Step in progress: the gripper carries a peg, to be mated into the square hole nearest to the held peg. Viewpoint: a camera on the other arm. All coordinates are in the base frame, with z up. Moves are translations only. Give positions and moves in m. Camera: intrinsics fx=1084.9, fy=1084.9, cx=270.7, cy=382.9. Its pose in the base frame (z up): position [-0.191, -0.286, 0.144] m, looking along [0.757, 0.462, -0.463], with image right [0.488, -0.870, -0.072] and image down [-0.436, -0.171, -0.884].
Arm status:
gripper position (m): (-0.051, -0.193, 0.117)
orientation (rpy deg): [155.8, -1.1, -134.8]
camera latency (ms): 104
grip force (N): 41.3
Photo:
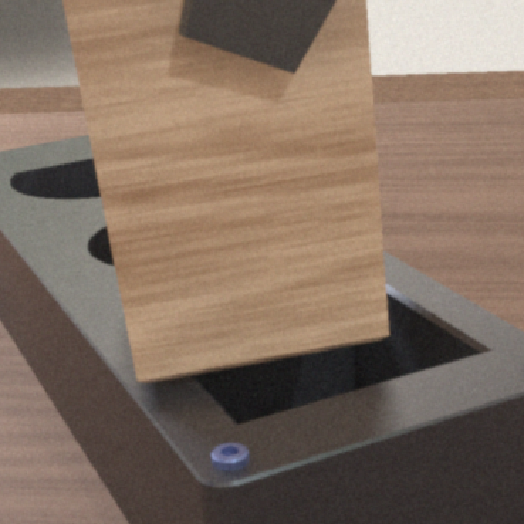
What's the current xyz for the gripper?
(-0.051, -0.193, 0.117)

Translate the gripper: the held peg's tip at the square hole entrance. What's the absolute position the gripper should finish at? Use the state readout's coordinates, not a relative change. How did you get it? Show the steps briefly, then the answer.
Now at (-0.051, -0.193, 0.117)
Move by (0.002, -0.010, -0.003)
x: -0.051 + 0.002 = -0.049
y: -0.193 - 0.010 = -0.203
z: 0.117 - 0.003 = 0.114
Answer: (-0.049, -0.203, 0.114)

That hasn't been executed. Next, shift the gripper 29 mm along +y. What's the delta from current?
(0.000, 0.029, 0.000)
